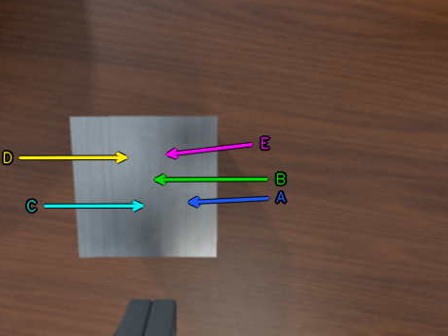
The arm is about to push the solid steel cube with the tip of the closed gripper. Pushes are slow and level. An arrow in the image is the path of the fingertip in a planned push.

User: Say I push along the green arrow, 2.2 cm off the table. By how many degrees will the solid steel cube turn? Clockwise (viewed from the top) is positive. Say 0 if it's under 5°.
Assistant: 0

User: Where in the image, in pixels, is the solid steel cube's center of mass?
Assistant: (154, 179)

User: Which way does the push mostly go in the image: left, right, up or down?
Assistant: left

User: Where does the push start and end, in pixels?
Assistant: From (266, 179) to (156, 179)
